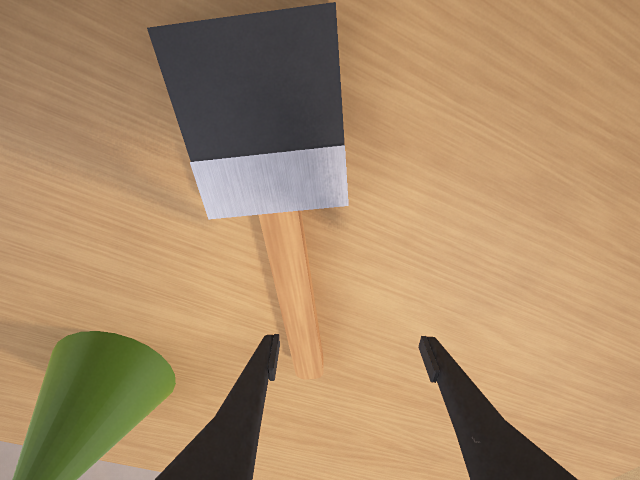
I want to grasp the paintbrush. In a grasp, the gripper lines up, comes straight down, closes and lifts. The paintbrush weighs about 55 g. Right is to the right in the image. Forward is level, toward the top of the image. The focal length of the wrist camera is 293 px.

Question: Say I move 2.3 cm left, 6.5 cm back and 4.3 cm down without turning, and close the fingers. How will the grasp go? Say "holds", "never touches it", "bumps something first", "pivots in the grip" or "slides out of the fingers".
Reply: holds

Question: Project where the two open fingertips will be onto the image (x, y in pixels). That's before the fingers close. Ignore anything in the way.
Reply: (259, 356) and (348, 357)

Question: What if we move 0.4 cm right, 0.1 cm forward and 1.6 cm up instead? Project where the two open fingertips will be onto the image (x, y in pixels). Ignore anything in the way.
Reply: (286, 371) and (444, 373)
